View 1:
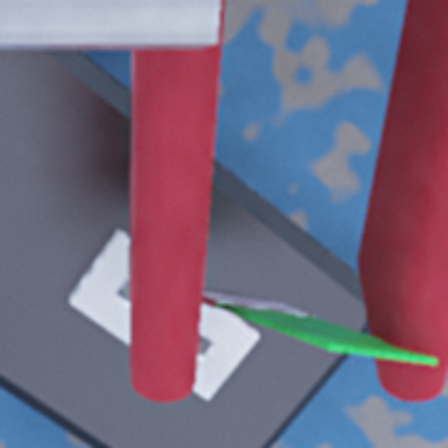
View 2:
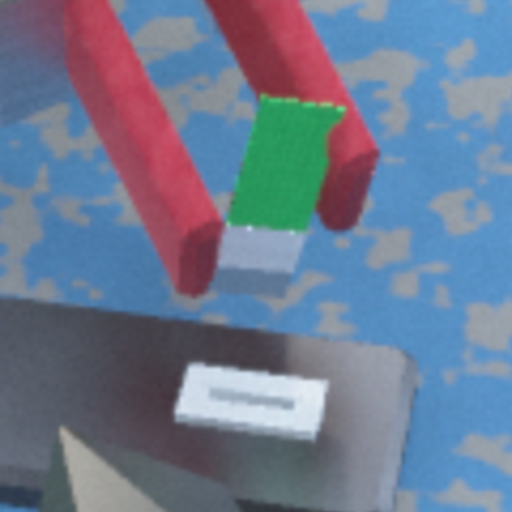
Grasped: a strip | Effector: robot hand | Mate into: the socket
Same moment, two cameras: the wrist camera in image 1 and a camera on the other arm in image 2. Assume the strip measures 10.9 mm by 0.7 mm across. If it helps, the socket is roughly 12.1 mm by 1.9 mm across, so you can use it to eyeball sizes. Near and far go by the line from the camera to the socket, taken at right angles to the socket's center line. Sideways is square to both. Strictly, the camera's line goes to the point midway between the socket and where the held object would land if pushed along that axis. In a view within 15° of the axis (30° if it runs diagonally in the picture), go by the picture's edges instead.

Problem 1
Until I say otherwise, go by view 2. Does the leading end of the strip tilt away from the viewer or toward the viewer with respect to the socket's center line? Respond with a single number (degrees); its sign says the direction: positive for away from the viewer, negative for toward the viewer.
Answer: -13
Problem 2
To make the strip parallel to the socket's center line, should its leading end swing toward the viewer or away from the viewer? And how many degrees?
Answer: 13° away
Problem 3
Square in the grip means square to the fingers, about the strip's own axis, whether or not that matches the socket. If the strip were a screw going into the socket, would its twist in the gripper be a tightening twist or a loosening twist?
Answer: It would be a tightening twist of 12 degrees.
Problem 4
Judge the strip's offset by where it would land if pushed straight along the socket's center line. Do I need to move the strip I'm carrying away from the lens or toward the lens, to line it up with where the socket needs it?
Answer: I need to move it toward the lens.
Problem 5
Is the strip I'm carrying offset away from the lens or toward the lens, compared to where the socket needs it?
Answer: It's offset away from the lens.
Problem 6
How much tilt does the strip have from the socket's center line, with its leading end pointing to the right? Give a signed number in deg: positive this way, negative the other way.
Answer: -16
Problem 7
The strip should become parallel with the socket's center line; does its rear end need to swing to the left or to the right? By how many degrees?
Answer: 16° left
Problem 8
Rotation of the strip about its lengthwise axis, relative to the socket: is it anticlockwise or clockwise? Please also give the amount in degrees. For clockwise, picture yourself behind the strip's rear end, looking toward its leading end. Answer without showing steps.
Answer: 23° anticlockwise
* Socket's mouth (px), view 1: [166, 320]
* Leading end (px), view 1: [211, 292]
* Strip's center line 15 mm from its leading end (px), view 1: [297, 323]
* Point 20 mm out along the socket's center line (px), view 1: [194, 386]
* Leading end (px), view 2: [245, 293]
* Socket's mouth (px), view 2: [251, 397]
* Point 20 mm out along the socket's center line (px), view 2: [249, 292]
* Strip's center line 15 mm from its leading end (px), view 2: [276, 193]
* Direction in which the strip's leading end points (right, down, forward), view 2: [-0.24, 0.70, 0.67]
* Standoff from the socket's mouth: 12.5 mm
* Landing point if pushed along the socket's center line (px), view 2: [247, 358]
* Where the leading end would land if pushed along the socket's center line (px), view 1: [191, 257]
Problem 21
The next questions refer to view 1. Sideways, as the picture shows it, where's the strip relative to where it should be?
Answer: Too far right
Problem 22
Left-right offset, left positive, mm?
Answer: -5.3 mm
